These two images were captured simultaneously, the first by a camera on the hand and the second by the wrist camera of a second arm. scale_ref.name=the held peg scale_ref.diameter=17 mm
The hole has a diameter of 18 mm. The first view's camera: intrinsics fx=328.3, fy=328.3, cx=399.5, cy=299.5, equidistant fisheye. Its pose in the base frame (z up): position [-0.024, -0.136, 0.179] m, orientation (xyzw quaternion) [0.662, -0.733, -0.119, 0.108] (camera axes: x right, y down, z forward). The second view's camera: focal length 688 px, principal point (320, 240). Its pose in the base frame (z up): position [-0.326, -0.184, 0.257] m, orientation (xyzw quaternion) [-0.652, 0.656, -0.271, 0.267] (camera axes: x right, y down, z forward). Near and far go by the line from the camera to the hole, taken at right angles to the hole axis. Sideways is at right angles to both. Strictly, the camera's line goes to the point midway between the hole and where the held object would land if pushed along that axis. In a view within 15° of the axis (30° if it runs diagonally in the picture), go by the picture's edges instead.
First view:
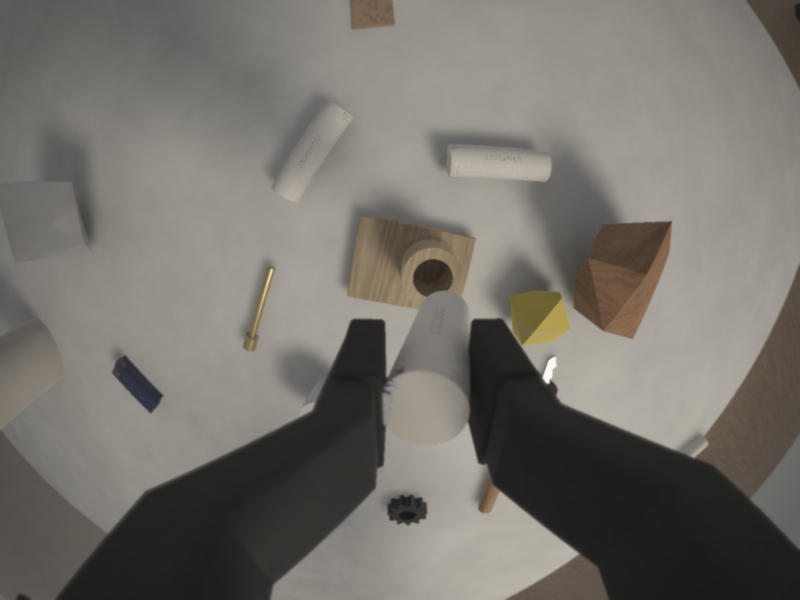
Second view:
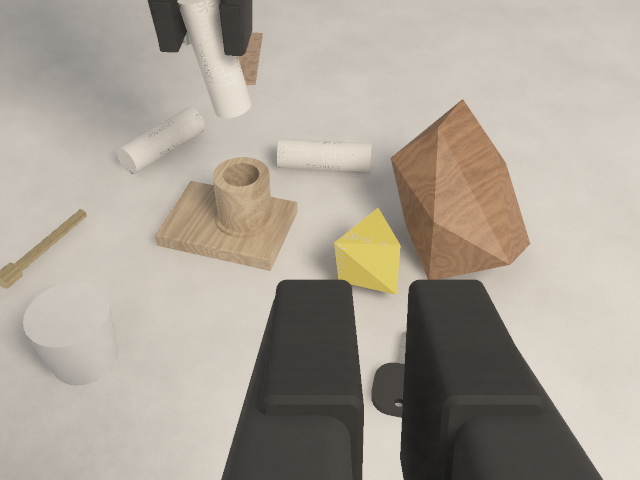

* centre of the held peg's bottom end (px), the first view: (444, 315)
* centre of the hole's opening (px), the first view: (433, 278)
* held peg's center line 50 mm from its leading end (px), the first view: (425, 401)
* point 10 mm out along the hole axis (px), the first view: (435, 284)
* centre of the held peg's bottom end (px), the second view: (233, 107)
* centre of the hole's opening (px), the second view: (241, 174)
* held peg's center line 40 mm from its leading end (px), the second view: (206, 25)
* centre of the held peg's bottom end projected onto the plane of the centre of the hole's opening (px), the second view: (240, 176)
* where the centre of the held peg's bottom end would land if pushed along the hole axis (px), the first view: (432, 282)
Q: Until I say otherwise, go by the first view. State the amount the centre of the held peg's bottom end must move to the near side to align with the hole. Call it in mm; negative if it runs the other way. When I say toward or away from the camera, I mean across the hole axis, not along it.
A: 1.6
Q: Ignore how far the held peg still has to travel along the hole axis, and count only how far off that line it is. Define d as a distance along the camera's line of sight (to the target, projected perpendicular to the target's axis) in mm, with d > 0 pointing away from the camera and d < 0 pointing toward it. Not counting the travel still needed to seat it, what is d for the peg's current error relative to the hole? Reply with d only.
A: 1.6
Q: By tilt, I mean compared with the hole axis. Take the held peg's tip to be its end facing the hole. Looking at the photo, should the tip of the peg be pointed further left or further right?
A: It should be pointed further left.
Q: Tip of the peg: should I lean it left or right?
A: Left.
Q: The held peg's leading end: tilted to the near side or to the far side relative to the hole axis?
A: far side
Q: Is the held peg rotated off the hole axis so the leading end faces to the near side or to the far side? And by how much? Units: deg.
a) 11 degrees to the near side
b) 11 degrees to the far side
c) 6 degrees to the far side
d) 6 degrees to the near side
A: c
